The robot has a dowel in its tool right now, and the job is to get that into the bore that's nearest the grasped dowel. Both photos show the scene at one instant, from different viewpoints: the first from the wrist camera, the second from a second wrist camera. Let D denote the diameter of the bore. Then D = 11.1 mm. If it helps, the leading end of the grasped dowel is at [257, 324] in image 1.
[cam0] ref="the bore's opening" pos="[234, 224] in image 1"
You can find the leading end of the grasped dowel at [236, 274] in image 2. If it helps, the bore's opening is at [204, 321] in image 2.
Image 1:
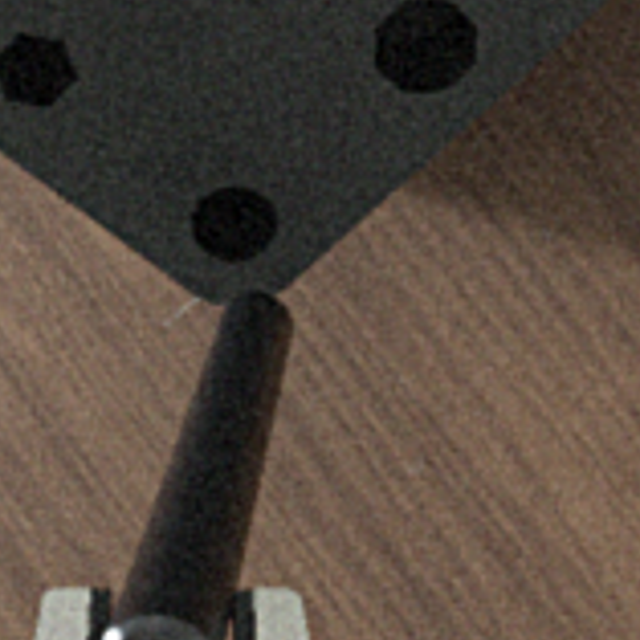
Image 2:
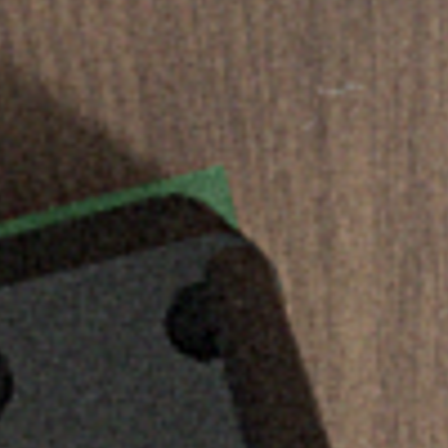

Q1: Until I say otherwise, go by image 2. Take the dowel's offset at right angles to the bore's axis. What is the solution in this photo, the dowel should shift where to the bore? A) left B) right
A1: A

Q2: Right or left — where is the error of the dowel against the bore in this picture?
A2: Right

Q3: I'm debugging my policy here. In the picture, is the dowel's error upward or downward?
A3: Upward

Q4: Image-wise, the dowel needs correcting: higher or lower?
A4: Lower

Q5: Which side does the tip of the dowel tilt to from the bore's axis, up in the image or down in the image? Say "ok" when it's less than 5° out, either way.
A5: Up

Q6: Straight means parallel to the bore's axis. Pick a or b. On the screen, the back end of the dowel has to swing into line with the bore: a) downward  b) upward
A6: b
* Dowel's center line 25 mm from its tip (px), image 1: [234, 404]
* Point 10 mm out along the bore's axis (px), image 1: [237, 268]
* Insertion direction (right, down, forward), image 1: [0.00, -0.61, 0.79]
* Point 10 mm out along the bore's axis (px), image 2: [216, 337]
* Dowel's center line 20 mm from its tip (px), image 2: [259, 351]
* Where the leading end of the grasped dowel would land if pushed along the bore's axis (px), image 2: [223, 261]
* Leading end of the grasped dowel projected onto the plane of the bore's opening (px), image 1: [253, 280]
